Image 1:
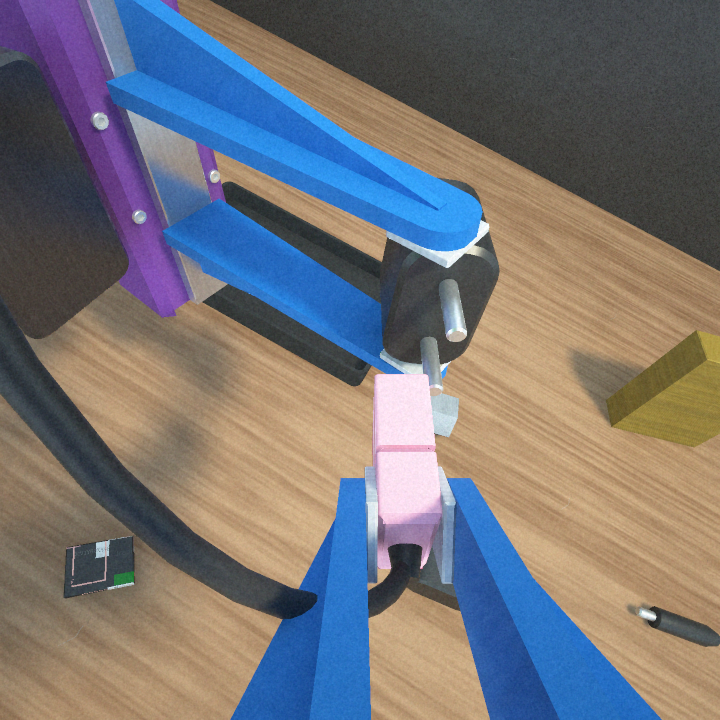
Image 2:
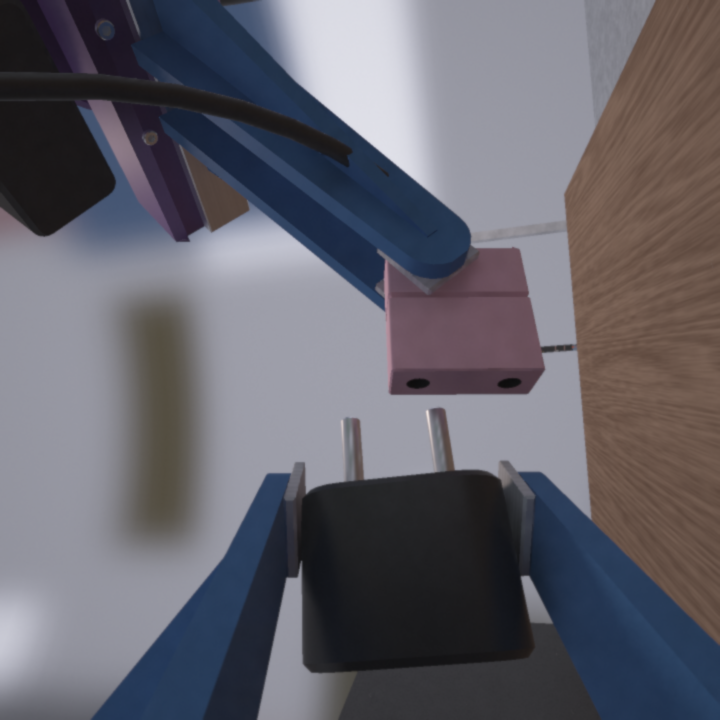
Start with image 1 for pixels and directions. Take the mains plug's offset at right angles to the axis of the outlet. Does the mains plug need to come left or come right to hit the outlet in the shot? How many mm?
Left, 12 mm

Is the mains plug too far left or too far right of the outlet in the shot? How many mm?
Right, 12 mm

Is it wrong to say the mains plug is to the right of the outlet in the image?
No

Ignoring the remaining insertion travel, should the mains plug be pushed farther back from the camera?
Yes.

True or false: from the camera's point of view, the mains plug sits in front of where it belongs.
True

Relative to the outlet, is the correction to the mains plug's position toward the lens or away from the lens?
Away from the lens

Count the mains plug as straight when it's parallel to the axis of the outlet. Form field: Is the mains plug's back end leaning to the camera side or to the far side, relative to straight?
The back end leans 3° to the far side.
